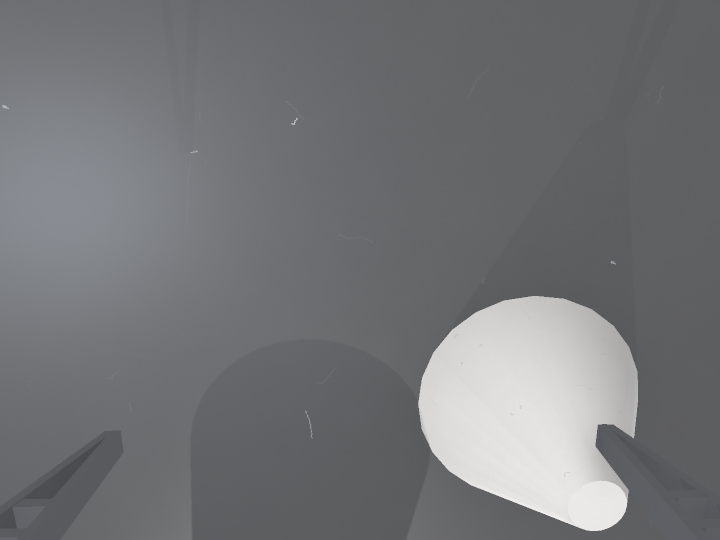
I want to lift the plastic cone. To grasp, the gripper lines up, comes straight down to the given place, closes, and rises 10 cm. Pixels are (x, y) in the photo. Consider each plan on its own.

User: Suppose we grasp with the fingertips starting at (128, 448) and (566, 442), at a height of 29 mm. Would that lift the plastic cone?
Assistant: No.

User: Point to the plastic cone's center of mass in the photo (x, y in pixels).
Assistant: (544, 426)

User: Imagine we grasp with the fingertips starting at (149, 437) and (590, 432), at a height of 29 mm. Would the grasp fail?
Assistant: Yes.
